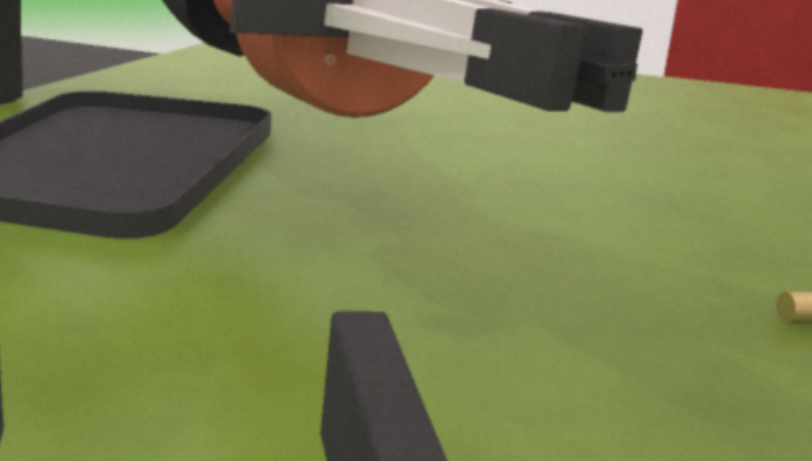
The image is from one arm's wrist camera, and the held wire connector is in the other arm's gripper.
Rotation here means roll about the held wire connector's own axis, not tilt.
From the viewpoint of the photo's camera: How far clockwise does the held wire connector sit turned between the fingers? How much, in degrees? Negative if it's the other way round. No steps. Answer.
-5
